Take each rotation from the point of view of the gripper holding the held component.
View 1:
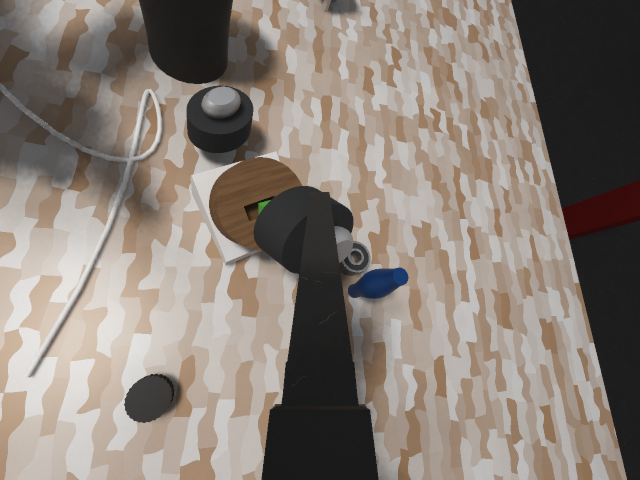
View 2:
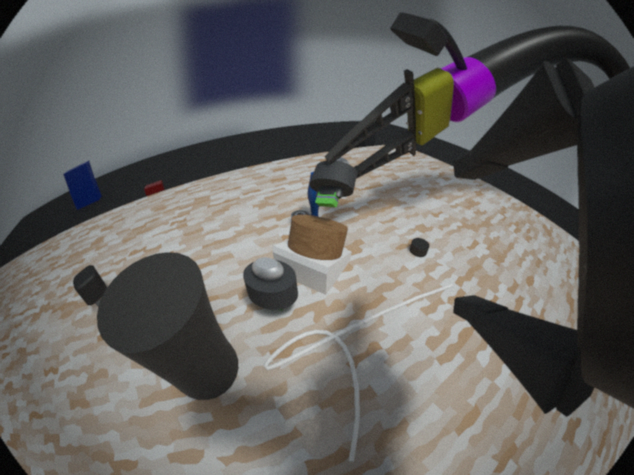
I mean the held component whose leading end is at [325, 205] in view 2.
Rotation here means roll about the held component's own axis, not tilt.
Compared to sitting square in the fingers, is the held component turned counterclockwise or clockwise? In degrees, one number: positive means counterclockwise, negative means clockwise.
-8
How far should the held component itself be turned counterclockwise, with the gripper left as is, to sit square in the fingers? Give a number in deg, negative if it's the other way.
8
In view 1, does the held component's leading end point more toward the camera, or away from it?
Away
